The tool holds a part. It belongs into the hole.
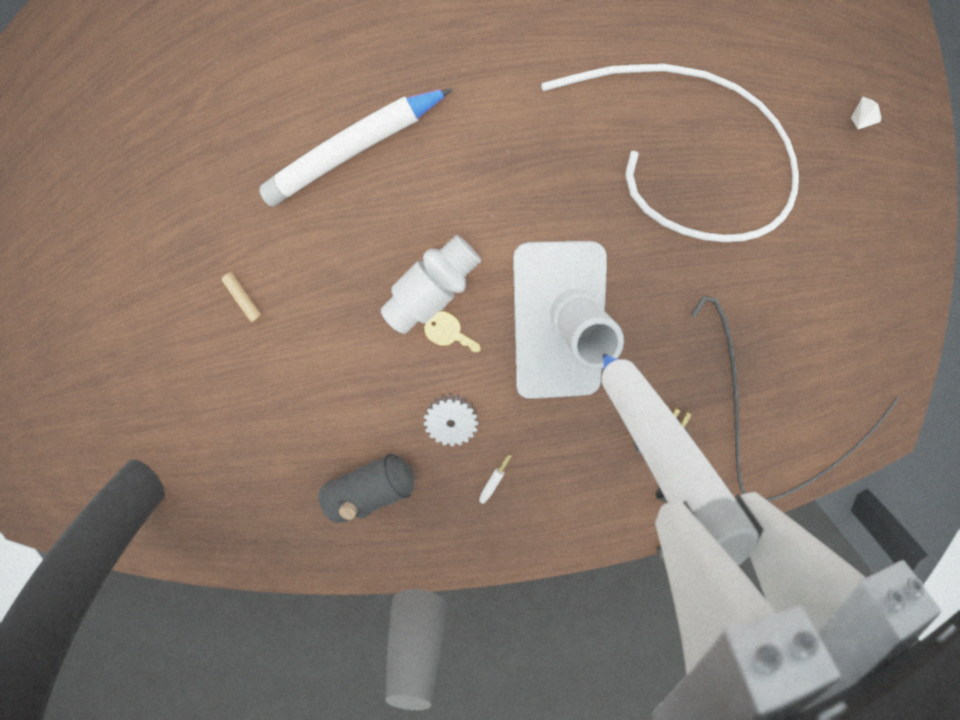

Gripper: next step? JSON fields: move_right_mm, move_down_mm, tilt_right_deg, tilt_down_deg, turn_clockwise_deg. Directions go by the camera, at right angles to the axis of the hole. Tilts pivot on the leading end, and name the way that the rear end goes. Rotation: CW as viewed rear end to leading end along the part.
{"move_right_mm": -1.0, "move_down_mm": -2.4, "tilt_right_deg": 0, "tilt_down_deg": 0, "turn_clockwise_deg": 0}

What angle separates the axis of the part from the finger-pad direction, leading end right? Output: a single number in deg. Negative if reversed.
0
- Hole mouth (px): [597, 344]
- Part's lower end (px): [604, 355]
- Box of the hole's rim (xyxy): [577, 323, 618, 363]
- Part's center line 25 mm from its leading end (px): [618, 375]
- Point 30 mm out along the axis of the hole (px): [614, 366]
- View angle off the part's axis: 27°
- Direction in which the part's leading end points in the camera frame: [0.00, -0.38, 0.92]
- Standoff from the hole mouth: 10 mm
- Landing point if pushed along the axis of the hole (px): [599, 348]
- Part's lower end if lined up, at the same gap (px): [602, 350]
